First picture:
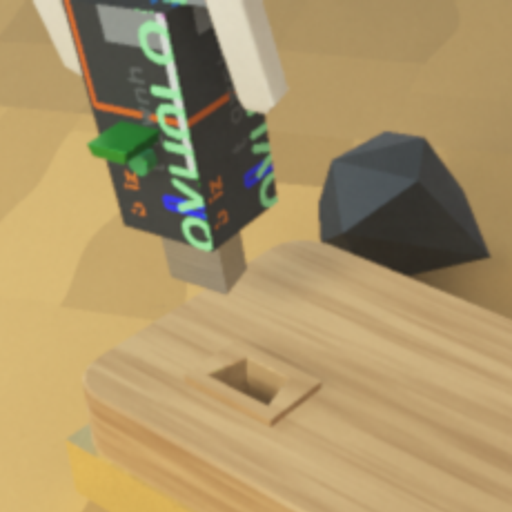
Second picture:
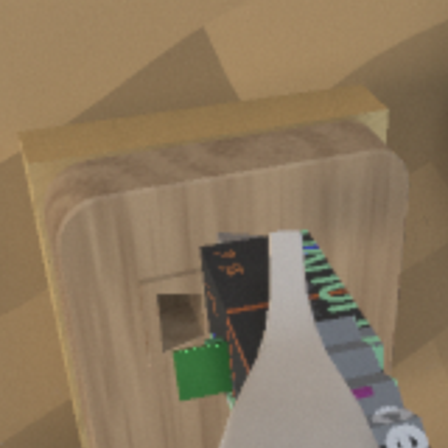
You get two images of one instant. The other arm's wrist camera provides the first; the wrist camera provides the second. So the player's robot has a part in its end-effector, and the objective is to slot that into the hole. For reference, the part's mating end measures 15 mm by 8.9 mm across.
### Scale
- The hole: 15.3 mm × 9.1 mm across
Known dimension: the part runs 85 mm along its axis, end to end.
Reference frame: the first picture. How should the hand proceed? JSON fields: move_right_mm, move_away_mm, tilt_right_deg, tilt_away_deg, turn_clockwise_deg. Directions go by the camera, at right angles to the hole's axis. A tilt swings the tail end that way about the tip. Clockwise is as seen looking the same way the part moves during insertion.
{"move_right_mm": 6.9, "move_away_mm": -19.9, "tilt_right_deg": 8, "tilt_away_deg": 0, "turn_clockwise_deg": 1}
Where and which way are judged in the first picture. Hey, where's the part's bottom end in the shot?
(213, 275)
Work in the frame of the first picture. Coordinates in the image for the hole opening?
(252, 378)
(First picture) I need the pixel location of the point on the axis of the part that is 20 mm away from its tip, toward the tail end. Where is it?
(192, 175)
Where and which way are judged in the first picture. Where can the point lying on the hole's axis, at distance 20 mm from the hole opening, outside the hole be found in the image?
(250, 283)
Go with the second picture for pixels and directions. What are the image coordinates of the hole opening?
(182, 320)
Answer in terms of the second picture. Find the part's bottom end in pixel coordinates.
(242, 262)
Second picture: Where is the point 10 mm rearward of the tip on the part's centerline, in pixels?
(254, 287)
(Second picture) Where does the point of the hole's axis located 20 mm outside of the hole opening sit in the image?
(211, 380)
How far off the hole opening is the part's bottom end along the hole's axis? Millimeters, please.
10.1 mm
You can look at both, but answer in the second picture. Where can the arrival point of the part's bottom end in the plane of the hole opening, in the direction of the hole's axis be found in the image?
(226, 235)
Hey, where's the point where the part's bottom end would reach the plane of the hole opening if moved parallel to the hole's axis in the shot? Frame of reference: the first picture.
(215, 320)
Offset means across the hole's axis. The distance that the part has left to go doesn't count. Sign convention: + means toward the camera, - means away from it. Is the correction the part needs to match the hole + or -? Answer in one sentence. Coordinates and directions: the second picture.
The correction is -.
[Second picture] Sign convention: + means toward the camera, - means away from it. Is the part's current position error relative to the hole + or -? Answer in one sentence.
The error is +.
